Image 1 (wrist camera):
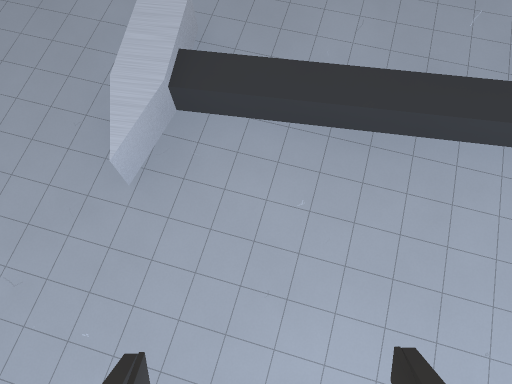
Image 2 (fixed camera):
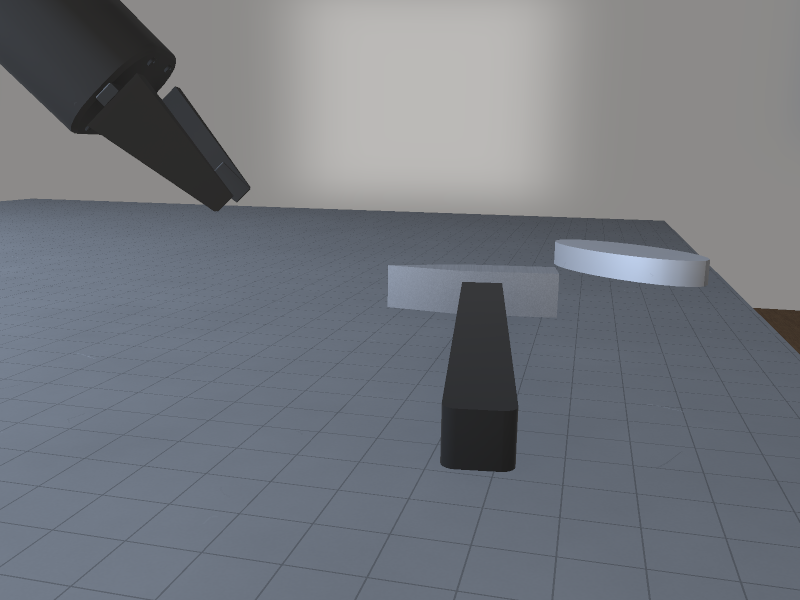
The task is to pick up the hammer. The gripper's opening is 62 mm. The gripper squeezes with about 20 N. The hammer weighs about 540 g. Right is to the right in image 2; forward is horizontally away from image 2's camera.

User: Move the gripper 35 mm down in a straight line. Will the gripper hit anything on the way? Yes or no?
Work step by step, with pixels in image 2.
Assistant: Path of the gripper's tip: [235, 199] to [237, 264]
Height above the table: 72 mm to 37 mm
Nothing is in the way.
Answer: No
